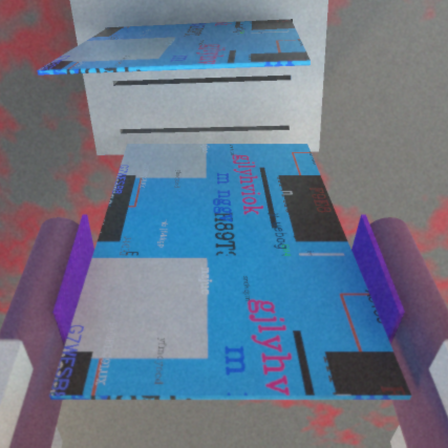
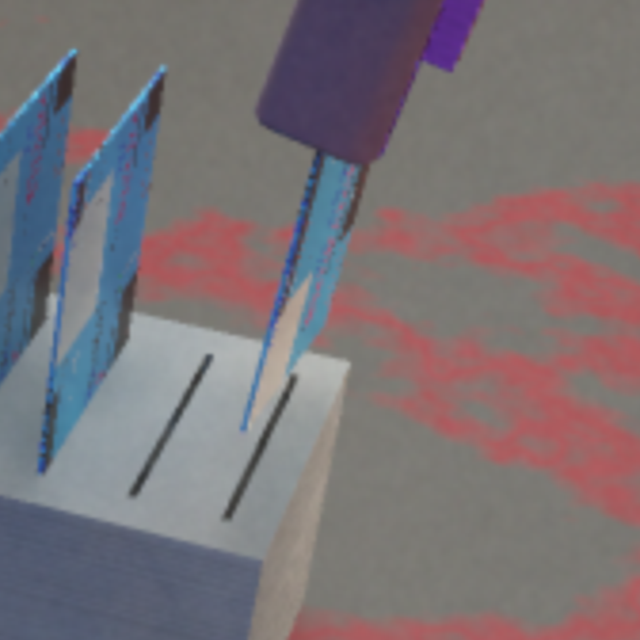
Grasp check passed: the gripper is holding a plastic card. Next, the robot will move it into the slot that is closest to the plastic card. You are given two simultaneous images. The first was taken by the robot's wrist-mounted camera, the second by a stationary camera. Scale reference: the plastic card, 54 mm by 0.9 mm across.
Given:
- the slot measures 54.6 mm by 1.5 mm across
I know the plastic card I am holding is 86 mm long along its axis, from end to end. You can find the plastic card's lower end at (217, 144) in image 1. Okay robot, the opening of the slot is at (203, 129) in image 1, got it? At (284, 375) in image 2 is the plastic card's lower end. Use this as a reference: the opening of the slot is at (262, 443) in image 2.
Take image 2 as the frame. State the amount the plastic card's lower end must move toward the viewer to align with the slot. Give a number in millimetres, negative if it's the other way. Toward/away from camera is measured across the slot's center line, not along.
5
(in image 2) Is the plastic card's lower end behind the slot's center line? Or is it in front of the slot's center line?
Behind
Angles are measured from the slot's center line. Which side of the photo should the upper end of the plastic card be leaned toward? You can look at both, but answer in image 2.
The left.
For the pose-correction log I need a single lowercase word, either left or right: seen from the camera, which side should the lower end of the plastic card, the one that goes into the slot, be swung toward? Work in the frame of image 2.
right
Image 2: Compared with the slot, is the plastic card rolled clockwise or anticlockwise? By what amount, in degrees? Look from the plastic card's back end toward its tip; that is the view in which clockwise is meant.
3 degrees clockwise
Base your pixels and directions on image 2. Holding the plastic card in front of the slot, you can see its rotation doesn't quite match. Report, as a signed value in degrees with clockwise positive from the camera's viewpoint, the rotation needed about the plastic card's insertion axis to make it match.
-3 degrees
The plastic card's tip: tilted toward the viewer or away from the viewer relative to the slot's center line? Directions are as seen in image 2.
Toward
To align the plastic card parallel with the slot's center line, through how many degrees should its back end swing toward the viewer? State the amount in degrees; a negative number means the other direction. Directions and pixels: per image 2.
4
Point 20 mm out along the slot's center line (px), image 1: (196, 154)
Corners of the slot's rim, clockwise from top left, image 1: (122, 129), (286, 125), (286, 130), (123, 133)
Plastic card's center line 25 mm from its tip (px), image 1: (219, 187)
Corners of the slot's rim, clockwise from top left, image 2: (290, 375), (298, 377), (231, 518), (222, 516)
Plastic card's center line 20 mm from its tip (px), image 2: (314, 267)
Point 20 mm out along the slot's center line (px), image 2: (281, 339)
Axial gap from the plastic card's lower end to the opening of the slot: 11 mm
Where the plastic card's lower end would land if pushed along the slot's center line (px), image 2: (274, 430)
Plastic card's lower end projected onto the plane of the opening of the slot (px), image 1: (219, 132)
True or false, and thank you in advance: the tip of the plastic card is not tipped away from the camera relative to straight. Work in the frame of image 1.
True
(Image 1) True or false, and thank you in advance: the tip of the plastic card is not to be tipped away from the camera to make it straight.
False
